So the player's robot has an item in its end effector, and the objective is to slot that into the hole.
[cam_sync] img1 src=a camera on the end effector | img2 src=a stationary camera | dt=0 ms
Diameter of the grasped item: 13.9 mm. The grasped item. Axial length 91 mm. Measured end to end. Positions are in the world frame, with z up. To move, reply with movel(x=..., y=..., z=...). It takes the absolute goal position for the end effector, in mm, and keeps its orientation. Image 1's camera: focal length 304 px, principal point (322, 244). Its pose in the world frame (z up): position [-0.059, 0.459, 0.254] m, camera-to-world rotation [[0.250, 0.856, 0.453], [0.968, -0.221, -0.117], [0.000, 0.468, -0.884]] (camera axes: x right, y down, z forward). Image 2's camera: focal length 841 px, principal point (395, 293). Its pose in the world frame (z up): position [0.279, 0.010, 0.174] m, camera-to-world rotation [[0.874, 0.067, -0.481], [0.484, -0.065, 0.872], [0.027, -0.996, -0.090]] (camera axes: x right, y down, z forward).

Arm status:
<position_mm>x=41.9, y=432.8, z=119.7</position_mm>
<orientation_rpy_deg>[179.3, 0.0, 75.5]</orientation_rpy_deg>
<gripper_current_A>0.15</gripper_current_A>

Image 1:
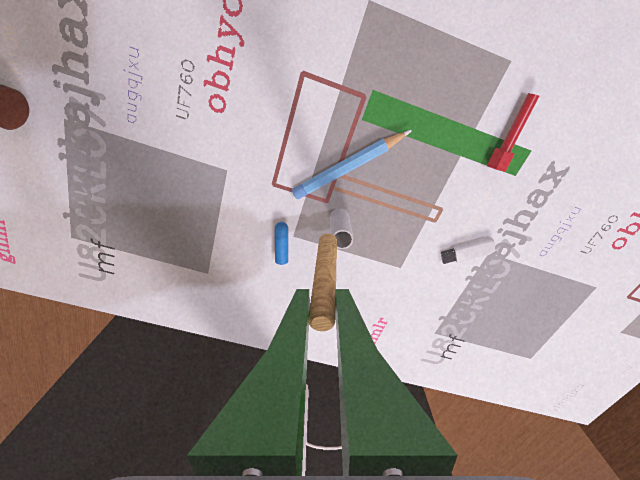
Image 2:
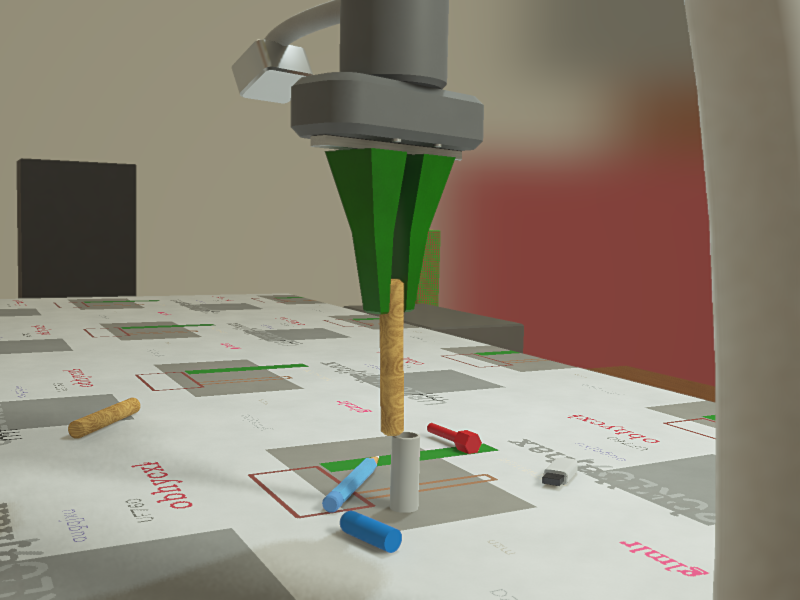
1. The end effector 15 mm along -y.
movel(x=41.9, y=417.8, z=119.7)
